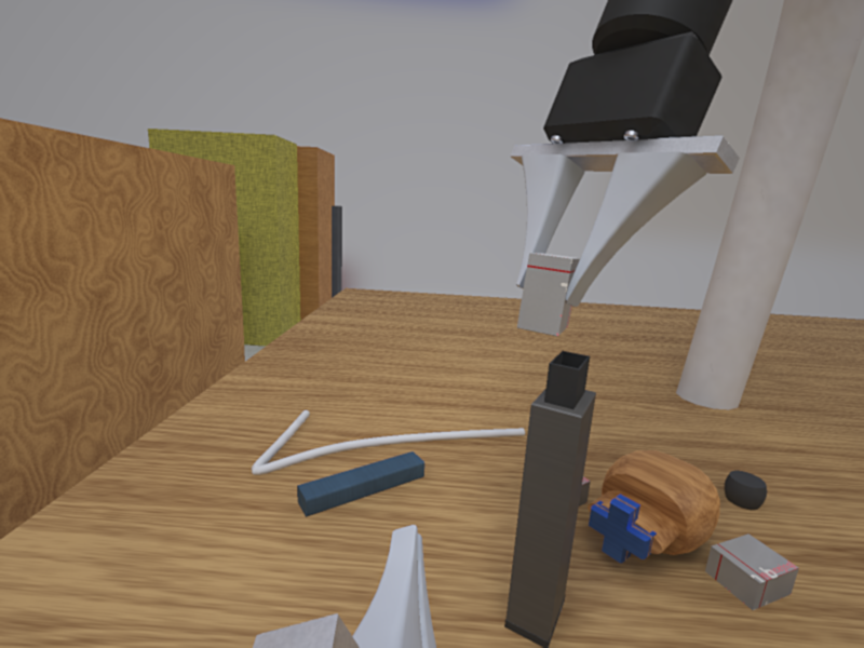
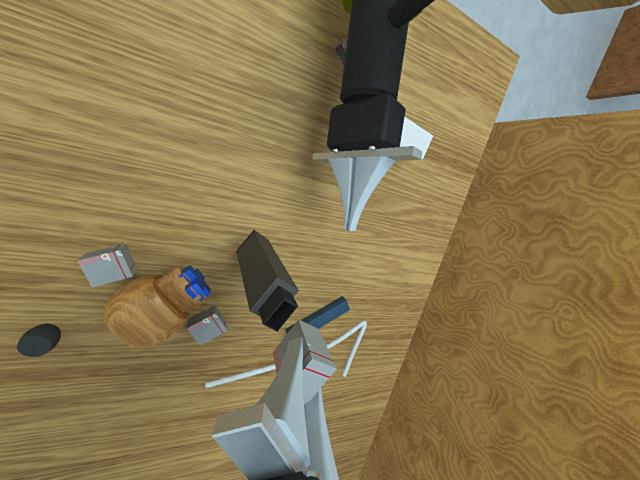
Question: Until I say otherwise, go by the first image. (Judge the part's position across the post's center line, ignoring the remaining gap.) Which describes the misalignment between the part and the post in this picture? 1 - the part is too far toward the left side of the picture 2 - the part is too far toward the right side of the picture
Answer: 1
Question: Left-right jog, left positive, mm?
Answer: -11.7 mm
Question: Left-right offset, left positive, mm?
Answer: 11.7 mm
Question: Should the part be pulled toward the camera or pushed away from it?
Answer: pulled
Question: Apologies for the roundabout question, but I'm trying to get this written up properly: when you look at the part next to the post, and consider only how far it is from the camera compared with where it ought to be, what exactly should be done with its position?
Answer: Move it closer to the camera
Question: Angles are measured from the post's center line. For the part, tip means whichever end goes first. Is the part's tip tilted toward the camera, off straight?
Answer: Yes.
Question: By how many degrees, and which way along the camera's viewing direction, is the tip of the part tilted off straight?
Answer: 3.5° toward the camera
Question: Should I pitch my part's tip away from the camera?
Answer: Yes.
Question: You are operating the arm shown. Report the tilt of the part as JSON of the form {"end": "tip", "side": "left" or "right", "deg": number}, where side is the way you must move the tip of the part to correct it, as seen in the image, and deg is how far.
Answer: {"end": "tip", "side": "right", "deg": 3.1}
